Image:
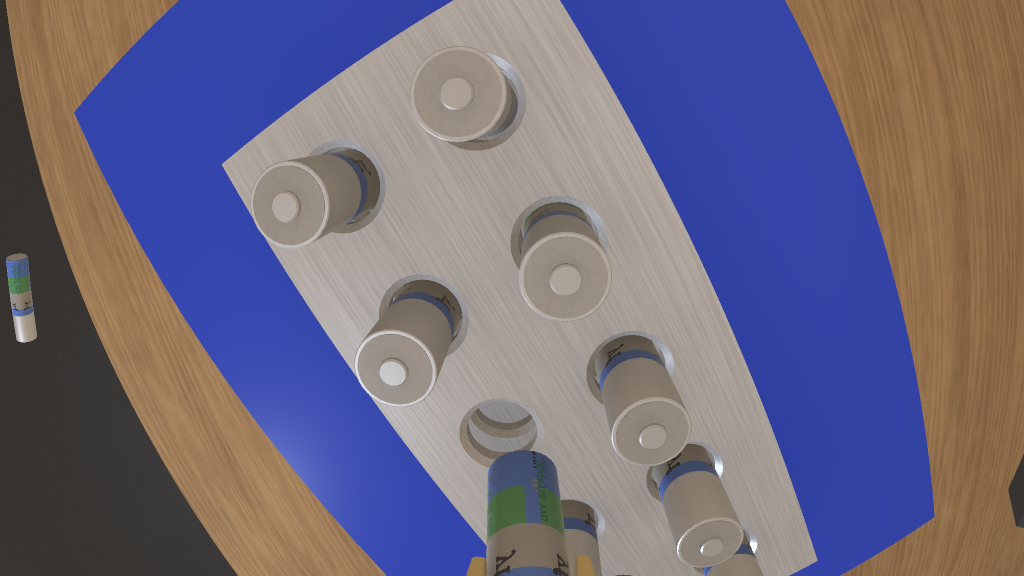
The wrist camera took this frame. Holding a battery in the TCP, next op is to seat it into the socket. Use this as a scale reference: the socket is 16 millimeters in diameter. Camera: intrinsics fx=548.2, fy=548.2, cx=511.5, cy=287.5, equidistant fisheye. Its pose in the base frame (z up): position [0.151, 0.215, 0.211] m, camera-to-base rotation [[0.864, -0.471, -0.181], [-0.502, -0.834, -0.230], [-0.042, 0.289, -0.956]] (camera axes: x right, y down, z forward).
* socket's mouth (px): (501, 435)
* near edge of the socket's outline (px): (503, 404)
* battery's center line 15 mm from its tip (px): (525, 528)
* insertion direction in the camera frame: [0.04, -0.29, 0.96]
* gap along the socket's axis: 12 mm
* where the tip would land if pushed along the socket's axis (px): (523, 443)

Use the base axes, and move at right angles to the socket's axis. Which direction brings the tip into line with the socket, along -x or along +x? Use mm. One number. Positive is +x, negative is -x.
-3

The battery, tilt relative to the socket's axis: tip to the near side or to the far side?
near side

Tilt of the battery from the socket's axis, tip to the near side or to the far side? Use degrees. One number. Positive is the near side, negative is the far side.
7.2

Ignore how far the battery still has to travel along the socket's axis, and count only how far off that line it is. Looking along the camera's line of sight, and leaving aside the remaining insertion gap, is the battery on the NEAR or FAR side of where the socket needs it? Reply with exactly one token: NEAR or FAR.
FAR

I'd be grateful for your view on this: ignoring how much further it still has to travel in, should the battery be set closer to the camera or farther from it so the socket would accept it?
closer

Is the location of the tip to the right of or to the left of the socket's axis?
right

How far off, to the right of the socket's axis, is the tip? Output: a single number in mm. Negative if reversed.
5

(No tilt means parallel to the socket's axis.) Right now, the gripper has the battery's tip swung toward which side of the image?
Left

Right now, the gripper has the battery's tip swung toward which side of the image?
Left

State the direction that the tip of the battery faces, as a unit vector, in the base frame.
[0.01, 0.14, -0.99]

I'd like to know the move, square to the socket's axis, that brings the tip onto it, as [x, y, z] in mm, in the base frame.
[-3.4, 4.2, 0.0]
